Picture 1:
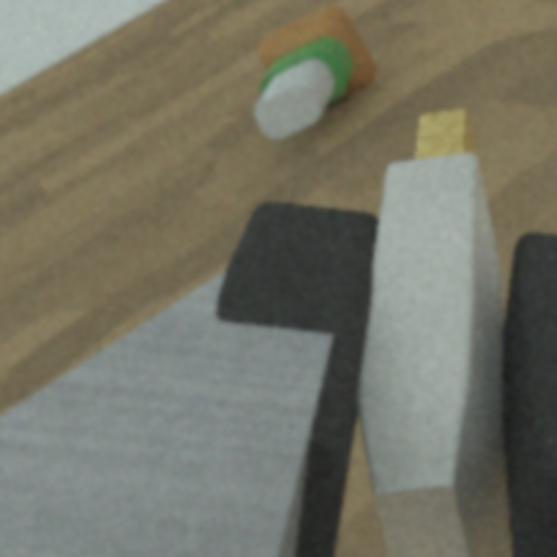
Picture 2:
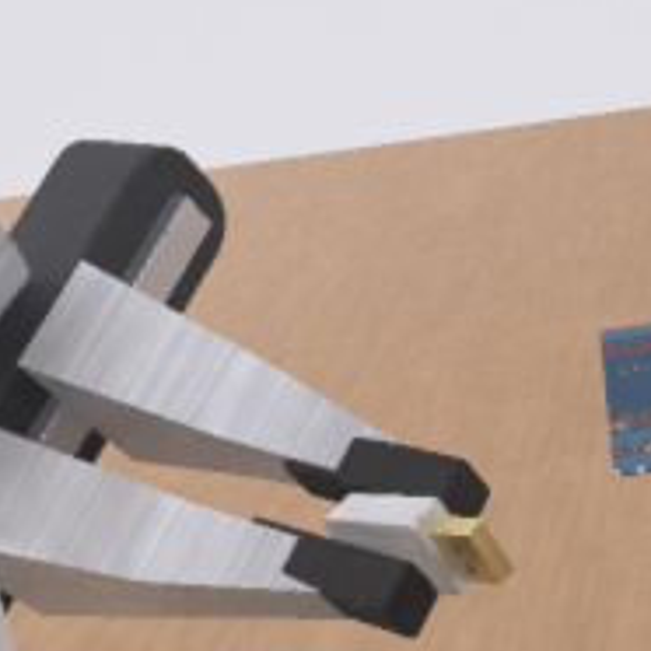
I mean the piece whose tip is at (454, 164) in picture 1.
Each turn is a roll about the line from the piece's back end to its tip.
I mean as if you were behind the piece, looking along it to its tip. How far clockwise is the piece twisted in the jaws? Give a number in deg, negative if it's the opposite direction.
-16.9
